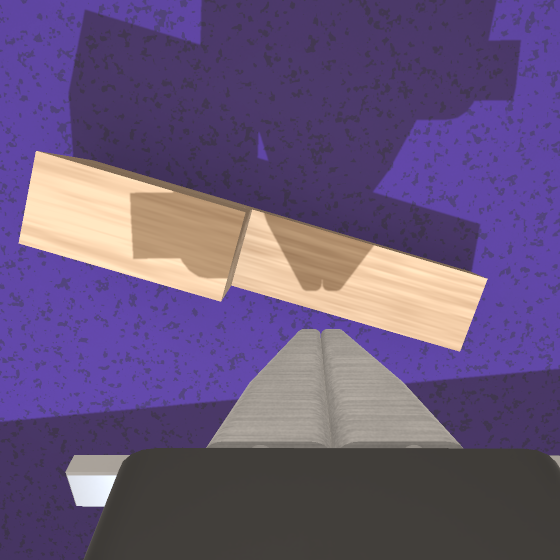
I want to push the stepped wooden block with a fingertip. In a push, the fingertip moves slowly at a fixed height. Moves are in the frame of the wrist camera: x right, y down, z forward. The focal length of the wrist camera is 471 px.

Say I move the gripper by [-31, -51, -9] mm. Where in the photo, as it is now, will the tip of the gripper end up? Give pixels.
[227, 191]

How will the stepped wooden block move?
It slides, and turns counterclockwise by about 5° (seen from above).

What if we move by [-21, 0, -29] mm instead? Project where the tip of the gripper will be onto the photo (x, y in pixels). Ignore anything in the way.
[254, 359]

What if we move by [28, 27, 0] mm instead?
[402, 423]
